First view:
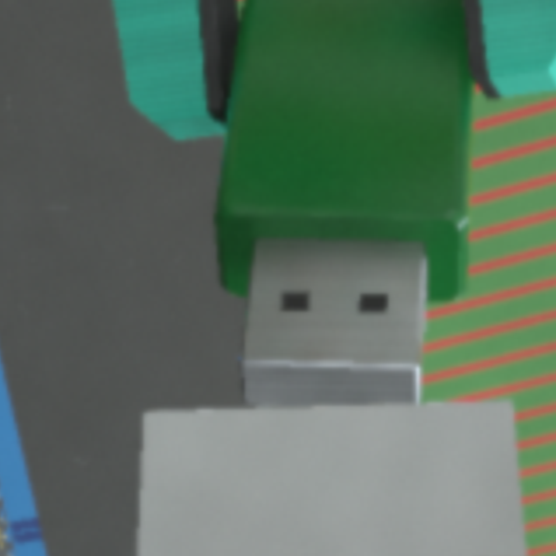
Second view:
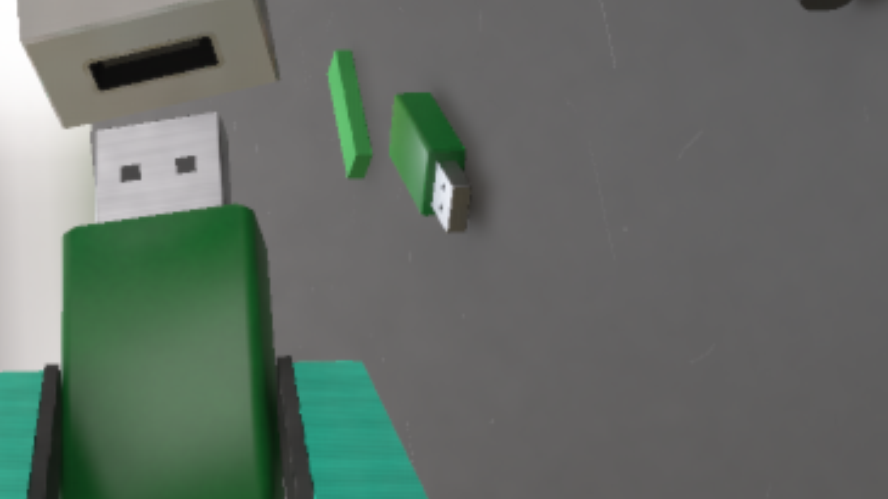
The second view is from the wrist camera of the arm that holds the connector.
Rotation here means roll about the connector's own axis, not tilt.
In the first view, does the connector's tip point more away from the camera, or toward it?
Toward

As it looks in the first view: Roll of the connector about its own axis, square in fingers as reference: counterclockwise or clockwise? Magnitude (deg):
Clockwise, 11°
